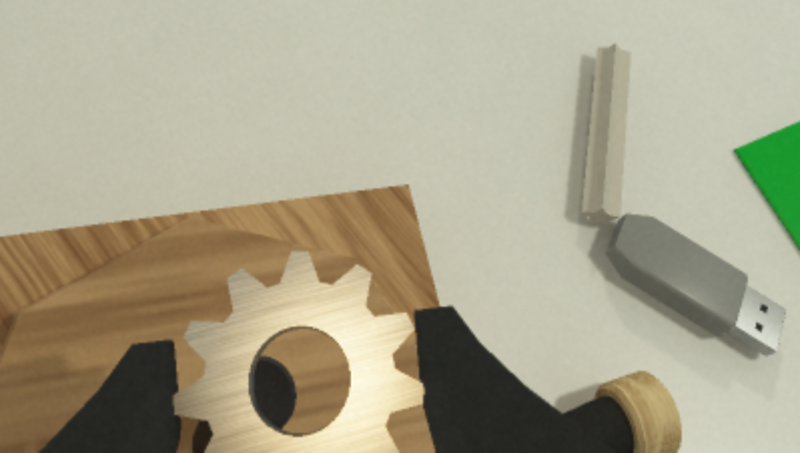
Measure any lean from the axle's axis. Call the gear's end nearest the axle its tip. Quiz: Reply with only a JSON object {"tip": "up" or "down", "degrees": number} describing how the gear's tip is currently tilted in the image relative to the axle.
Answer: {"tip": "up", "degrees": 13}
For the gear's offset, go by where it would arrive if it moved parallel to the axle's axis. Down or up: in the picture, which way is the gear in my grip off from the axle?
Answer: up
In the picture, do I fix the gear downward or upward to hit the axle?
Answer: Fix it downward in the picture.
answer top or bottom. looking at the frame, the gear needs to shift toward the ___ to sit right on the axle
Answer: bottom
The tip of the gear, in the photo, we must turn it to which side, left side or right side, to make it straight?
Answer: left
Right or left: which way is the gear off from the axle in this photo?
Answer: It's off to the right.
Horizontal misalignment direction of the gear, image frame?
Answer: right
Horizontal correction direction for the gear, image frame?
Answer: left
